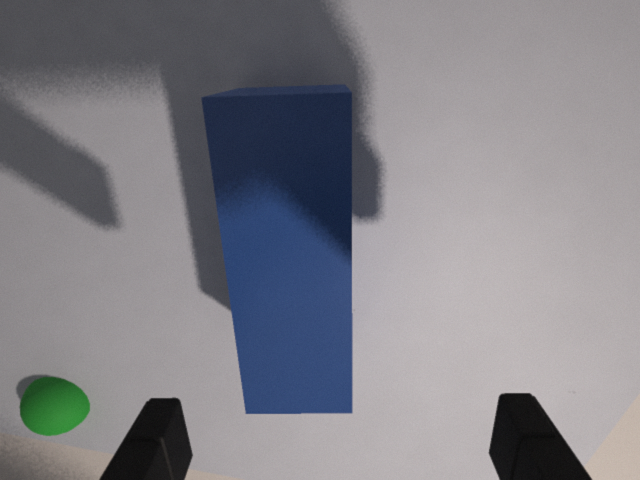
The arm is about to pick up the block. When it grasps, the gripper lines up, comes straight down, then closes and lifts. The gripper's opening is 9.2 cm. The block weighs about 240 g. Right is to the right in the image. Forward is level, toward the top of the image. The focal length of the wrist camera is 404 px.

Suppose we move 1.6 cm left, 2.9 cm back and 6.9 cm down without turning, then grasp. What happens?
It's held firmly, and lifts cleanly.
